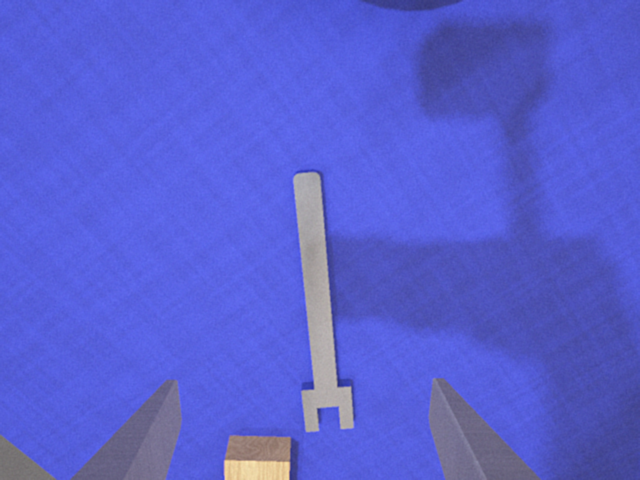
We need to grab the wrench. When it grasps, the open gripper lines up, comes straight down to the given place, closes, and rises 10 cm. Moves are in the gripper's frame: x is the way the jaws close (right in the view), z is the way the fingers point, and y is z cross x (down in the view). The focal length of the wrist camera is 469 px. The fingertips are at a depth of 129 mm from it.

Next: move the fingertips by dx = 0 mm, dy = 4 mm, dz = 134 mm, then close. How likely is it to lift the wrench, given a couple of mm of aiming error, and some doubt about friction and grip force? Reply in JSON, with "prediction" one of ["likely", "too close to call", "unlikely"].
{"prediction": "too close to call"}

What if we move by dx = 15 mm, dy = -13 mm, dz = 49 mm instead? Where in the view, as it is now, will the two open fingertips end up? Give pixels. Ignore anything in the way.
[252, 281] and [440, 280]

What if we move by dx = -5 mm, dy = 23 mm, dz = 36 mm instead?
[195, 387] and [386, 385]

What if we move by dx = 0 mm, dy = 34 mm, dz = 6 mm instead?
[194, 475] and [415, 472]

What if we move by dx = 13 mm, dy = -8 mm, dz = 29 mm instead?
[241, 320] and [450, 320]
